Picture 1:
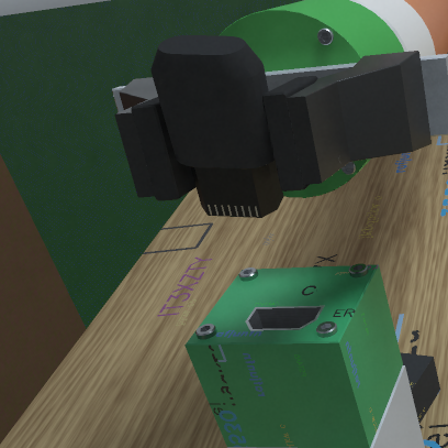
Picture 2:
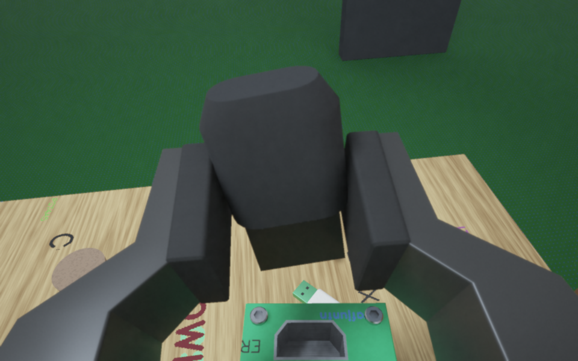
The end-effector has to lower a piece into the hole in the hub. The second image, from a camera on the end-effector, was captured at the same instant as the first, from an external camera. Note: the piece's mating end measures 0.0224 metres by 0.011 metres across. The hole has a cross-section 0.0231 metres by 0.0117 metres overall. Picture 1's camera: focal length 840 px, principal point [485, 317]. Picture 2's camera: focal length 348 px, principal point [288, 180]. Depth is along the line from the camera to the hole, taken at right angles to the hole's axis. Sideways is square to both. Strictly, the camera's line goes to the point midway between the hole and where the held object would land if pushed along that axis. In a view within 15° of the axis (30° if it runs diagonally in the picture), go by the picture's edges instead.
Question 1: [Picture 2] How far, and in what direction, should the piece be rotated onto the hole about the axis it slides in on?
4 degrees clockwise
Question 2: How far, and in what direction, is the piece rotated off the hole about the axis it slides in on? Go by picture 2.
4 degrees counterclockwise
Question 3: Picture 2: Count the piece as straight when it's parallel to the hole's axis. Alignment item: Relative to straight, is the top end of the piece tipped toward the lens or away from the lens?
The top end is tipped 6° away from the lens.
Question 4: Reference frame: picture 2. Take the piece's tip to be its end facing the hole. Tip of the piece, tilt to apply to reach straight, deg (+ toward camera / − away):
-6°
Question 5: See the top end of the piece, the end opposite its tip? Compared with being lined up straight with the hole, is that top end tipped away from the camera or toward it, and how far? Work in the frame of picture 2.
Away from the camera, 6 degrees.
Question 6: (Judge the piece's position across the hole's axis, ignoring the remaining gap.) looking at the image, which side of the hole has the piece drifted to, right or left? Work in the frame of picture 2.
left
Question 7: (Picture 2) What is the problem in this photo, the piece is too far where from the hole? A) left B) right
A
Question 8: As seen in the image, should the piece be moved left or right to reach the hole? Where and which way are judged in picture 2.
Right
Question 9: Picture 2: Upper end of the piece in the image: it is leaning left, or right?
left
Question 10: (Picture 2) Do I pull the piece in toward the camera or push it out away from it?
Pull it in toward the camera, 7.0 mm.
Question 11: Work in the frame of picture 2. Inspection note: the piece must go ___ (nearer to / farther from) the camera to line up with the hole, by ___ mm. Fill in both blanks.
Nearer to, 7.0 mm
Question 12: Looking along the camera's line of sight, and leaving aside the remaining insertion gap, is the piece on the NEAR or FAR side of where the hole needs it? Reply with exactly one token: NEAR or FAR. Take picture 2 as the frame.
FAR
